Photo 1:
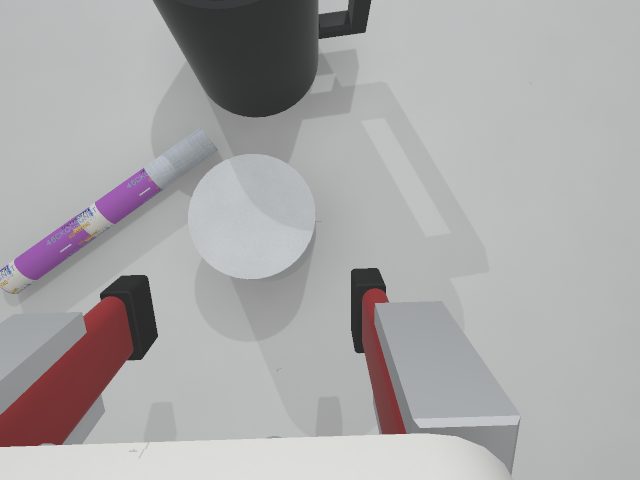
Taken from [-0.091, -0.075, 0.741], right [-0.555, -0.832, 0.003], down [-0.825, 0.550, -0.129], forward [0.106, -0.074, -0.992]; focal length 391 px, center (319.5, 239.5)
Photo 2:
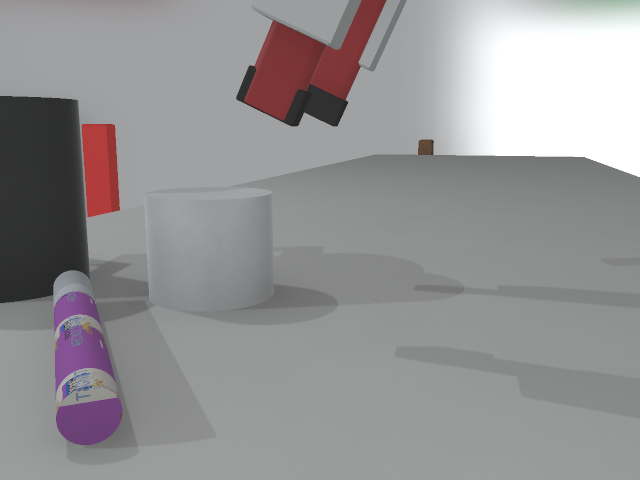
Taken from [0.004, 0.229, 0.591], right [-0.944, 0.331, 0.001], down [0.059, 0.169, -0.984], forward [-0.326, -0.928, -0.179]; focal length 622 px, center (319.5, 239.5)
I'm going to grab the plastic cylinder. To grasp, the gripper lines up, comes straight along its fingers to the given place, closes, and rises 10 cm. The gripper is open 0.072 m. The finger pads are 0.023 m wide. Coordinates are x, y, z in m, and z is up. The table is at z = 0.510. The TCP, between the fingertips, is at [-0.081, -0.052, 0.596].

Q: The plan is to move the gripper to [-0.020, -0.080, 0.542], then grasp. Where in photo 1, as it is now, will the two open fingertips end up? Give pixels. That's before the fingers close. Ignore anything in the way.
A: [184, 173] and [321, 169]

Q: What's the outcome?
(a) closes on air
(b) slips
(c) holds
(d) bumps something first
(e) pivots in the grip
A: c
